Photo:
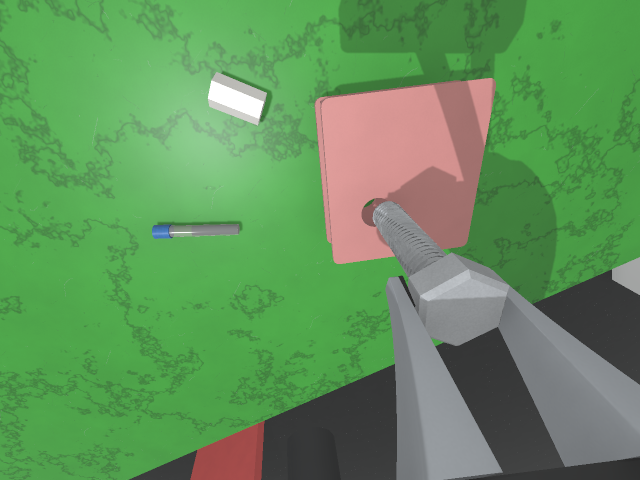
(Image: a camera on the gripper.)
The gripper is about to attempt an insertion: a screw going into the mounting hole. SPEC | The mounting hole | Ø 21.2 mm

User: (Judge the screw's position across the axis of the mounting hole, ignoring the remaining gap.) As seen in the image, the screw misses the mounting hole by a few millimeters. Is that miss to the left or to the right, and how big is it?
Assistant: To the right, 6 mm
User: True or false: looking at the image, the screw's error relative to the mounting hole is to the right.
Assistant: True
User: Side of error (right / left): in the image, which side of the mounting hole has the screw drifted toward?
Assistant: Right
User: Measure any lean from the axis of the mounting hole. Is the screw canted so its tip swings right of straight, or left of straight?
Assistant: Right
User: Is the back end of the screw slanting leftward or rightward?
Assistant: It slants leftward.
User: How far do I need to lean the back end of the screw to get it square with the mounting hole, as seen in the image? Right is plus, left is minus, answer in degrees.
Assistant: 3°
